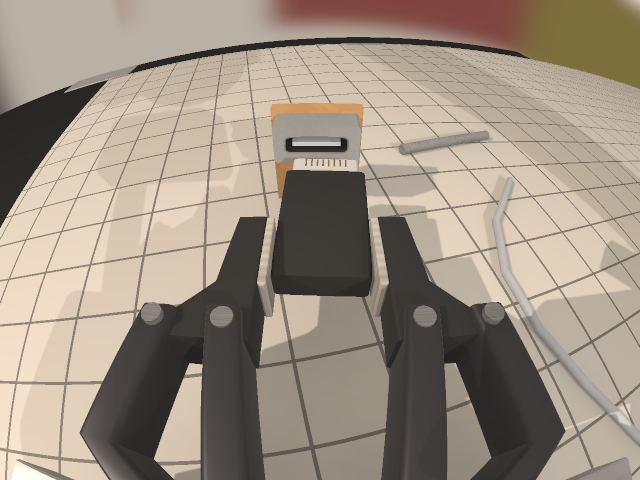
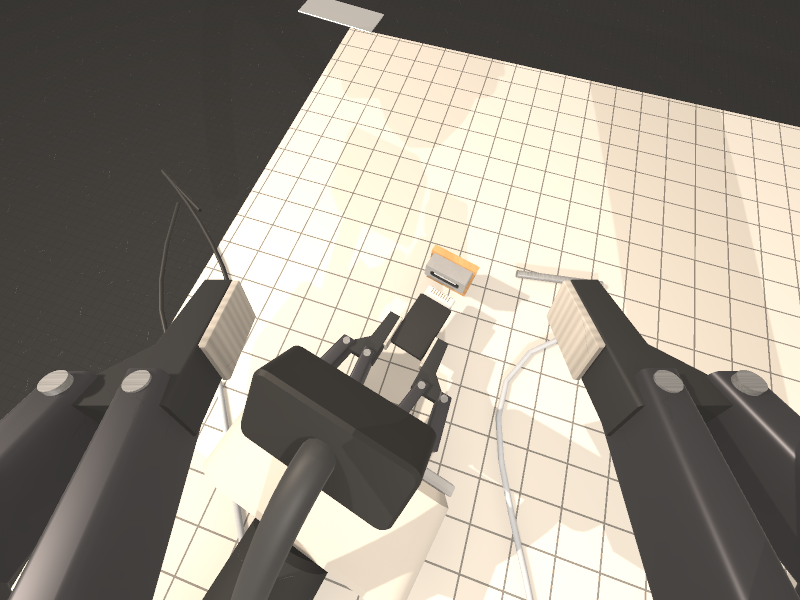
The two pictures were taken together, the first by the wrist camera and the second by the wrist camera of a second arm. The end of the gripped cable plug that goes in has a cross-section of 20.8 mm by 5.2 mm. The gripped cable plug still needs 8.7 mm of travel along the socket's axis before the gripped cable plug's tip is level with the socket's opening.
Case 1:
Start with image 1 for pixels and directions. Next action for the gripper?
Tilt the gripped cable plug's rear end 4° nearer to the camera, pivoting on its tip. Move the gripped cable plug 3.3 mm to the left and 2.5 mm nearer to the camera. Then slide it straight in.
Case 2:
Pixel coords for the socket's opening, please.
(316, 145)
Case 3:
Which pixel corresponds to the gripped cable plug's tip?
(326, 165)
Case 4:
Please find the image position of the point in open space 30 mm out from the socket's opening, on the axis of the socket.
(314, 200)
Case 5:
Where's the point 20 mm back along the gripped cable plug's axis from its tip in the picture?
(324, 208)
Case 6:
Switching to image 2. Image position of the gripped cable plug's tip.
(441, 293)
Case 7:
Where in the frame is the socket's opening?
(444, 279)
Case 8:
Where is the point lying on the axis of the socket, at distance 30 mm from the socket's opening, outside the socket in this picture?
(422, 315)
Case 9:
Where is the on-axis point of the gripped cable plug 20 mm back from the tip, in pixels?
(426, 317)
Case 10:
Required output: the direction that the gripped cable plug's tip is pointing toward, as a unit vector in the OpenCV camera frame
[0.54, -0.81, 0.24]
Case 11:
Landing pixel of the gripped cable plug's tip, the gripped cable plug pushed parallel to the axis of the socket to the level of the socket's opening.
(447, 283)
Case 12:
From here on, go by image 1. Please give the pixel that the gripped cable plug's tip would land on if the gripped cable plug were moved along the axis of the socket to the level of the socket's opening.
(325, 151)
